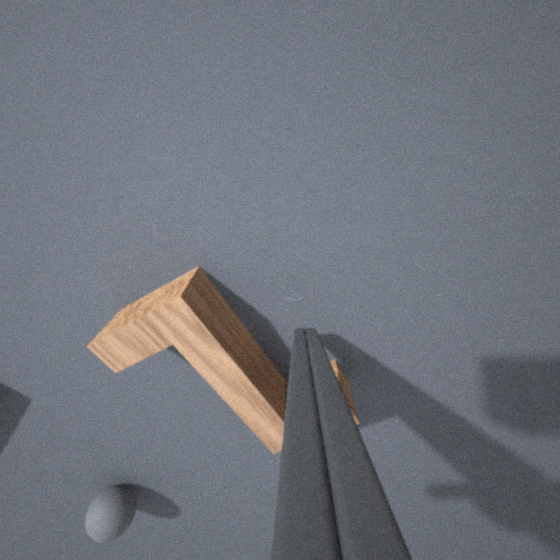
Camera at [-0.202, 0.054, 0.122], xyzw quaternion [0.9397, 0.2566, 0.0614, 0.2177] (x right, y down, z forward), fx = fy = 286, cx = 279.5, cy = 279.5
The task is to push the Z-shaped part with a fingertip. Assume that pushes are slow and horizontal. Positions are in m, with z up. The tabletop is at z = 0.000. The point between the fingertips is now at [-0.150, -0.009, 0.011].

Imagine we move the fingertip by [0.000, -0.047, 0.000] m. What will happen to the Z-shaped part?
It slides, and turns clockwise by about 15° (seen from above).

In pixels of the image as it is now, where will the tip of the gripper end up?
[257, 393]

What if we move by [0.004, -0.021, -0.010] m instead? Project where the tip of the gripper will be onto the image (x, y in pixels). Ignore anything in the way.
[288, 349]
